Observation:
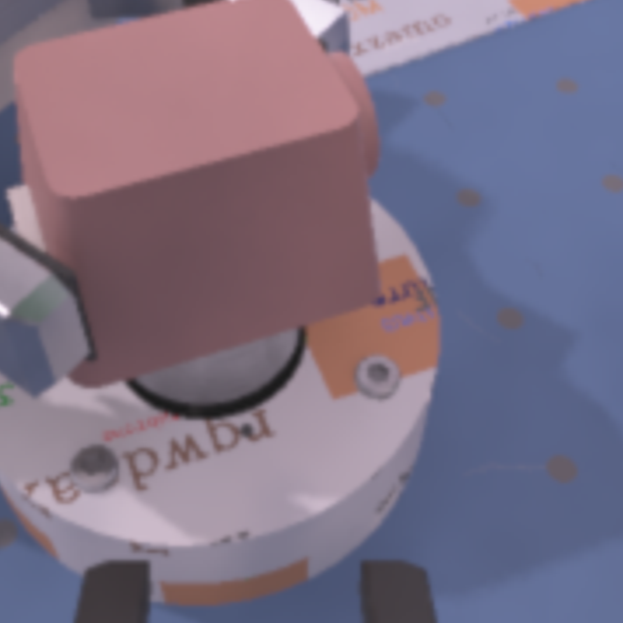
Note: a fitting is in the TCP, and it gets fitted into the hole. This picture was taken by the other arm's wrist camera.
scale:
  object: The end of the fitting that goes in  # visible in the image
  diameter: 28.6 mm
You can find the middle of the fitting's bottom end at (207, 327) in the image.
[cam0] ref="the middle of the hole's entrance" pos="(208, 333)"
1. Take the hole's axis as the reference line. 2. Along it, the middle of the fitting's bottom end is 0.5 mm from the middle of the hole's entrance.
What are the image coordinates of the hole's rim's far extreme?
(200, 258)
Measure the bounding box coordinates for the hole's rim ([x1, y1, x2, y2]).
[111, 257, 306, 420]
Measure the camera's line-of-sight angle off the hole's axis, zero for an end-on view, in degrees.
35
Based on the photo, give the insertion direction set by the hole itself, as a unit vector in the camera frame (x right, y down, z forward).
[0.03, 0.64, 0.76]
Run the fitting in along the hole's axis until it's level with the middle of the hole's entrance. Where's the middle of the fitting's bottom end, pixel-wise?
(207, 329)
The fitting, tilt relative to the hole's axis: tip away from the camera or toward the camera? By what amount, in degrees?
0 degrees
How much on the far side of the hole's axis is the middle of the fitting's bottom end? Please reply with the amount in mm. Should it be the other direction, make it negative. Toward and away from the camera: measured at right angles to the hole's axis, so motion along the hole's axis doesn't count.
+0.8
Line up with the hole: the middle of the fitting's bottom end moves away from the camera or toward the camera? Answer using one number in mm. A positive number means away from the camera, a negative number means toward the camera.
-0.8
